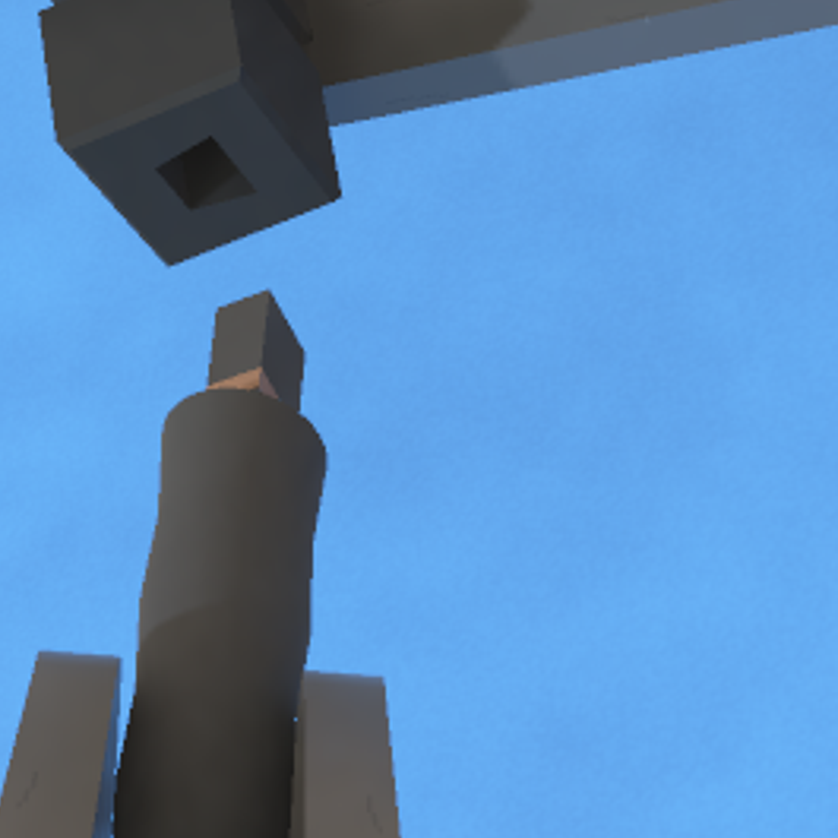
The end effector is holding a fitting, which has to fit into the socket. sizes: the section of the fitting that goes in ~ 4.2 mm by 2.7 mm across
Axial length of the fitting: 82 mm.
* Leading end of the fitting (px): (259, 324)
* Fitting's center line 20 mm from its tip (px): (216, 698)
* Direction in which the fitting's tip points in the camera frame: [0.04, -0.83, 0.56]
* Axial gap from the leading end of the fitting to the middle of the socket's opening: 10.8 mm
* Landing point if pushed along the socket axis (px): (226, 130)
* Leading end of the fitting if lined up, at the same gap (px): (235, 369)
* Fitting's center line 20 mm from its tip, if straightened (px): (326, 722)
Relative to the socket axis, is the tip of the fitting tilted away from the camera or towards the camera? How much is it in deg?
Away, 6.9°
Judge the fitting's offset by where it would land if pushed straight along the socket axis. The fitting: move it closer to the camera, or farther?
Farther
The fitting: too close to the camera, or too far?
Too close
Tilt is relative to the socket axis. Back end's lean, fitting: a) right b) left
b
